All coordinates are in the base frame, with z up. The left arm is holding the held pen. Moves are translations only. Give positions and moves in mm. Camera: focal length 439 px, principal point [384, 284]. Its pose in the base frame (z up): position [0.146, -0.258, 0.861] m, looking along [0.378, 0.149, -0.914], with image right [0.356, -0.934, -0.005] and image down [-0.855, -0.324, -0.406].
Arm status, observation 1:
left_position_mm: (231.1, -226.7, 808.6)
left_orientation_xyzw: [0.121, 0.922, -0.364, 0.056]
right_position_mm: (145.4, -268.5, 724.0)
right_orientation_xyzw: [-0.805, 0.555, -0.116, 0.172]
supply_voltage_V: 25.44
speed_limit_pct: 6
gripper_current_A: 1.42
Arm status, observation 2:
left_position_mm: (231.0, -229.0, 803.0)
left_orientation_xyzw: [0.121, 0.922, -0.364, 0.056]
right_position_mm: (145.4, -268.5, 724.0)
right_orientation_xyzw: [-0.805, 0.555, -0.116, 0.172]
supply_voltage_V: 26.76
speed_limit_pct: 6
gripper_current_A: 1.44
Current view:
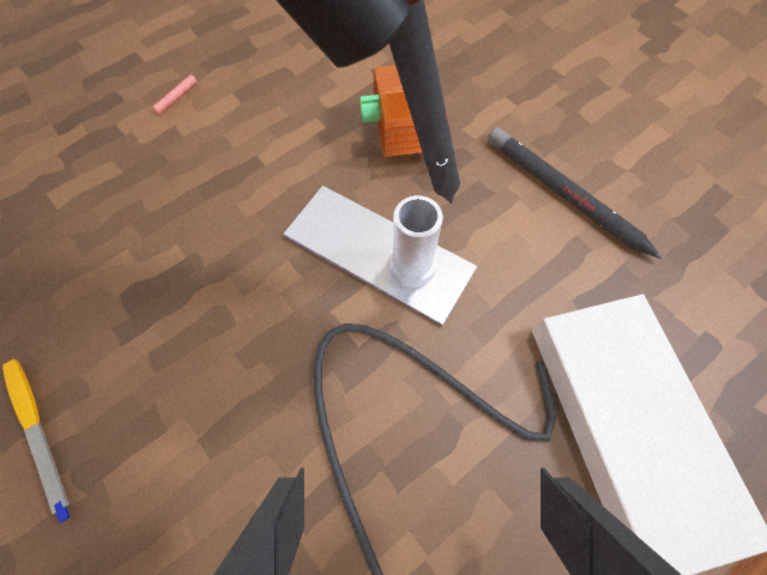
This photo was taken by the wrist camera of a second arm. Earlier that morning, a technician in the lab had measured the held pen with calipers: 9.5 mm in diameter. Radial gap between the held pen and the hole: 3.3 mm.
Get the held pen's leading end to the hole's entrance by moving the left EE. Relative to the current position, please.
(-1.3, 11.7, -13.5)

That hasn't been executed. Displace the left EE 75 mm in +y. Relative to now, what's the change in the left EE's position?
(0.0, 75.0, 0.0)
